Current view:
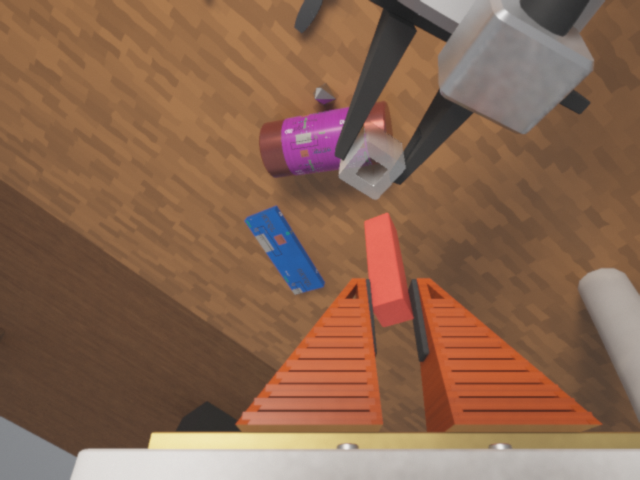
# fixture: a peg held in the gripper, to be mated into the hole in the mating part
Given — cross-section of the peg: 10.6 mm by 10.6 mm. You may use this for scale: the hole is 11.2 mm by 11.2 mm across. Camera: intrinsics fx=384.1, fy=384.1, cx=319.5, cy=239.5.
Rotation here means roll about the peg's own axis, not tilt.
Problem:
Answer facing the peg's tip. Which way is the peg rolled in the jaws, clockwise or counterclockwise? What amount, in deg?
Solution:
Clockwise, 27 deg
